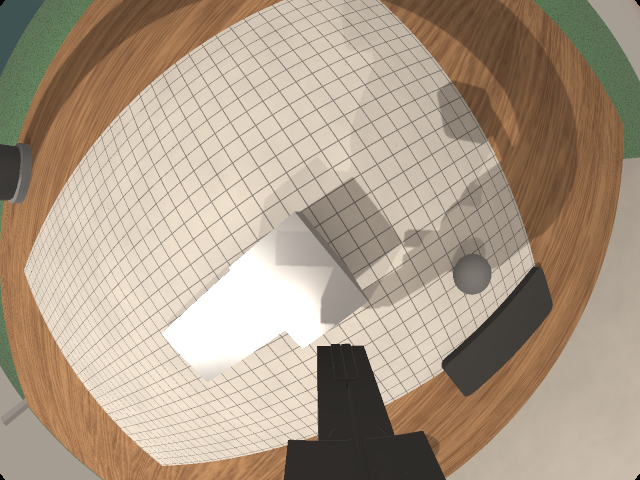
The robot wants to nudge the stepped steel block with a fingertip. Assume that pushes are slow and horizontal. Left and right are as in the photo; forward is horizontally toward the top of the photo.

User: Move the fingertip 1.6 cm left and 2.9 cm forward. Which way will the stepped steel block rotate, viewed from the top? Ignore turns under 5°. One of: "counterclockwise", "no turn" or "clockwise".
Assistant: counterclockwise

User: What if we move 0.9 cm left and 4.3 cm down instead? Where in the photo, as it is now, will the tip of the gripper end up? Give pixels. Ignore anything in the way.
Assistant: [322, 322]

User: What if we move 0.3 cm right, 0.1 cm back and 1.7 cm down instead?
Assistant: [342, 339]

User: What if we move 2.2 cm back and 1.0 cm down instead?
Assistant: [337, 369]
